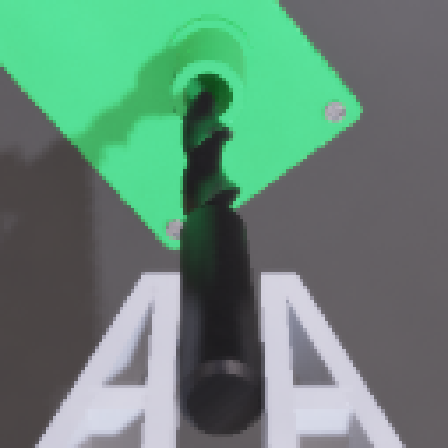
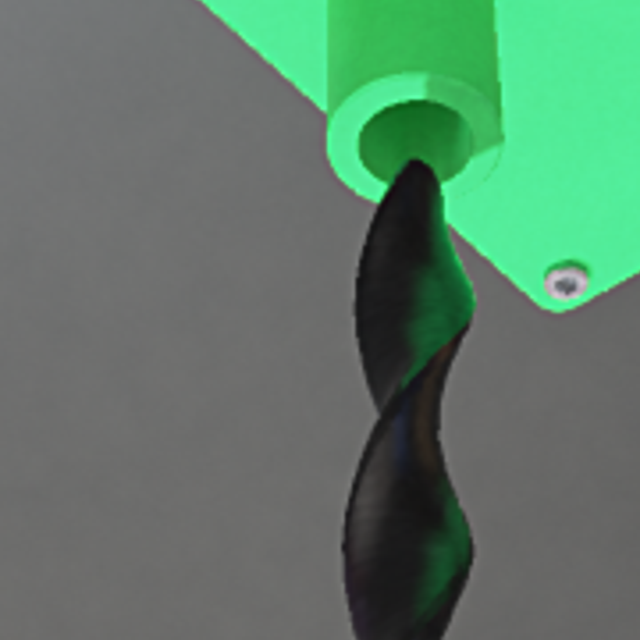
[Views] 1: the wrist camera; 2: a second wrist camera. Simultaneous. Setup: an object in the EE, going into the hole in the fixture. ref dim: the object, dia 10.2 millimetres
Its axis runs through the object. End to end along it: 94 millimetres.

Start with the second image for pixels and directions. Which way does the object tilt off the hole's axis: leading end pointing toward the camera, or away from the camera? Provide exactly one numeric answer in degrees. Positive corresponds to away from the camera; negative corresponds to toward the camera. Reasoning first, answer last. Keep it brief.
Leading end at [418, 201]
30 mm back along its center line: [410, 472]
If it were straight, that would be at [428, 470]
The difference has a component of 1.4 px away from the camera
At about 7.99 px/mm, that's 1.4 / 7.99 = 0.2 mm
Its back end leans asin(0.2 / 30) = 0° that way
Answer: 0
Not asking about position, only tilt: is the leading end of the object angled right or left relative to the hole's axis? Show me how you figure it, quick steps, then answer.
Leading end at [418, 201]
30 mm back along its center line: [410, 472]
If it were straight, that would be at [428, 470]
The difference has a component of 17.7 px left
At about 12.68 px/mm, that's 17.7 / 12.68 = 1.4 mm
Its back end leans asin(1.4 / 30) = 3° that way, so its leading end points right
Answer: Right
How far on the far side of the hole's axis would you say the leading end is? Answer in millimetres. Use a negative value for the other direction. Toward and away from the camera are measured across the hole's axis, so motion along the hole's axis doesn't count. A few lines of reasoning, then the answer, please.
The second image: leading end at [418, 201], hole at [415, 145]
The first image: leading end at [206, 112], hole at [207, 96]
Let g be the gap along the axis, d the offset away from the second image's camera, and s the offset to the right in the second image
s ≈ 0.0 mm
In the second image it looks 4.7 mm out along the axis: 0.67 g + 0.74 d = 4.7
In the first image it looks 3.3 mm out along the axis: 0.35 g - 0.93 d + 0.1 s = 3.3
Solving: g = 7.7 mm, d = -0.6 mm
Answer: -0.6
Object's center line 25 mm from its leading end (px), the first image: [209, 161]
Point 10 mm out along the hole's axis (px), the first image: [206, 113]
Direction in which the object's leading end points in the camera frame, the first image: [-0.03, -0.27, 0.96]
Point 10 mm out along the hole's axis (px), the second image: [418, 225]
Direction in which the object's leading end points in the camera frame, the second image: [0.03, -0.83, 0.56]
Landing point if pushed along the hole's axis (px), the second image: [415, 139]
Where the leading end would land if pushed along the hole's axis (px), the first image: [207, 99]
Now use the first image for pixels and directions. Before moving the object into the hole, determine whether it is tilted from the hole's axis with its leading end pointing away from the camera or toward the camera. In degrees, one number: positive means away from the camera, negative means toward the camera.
1
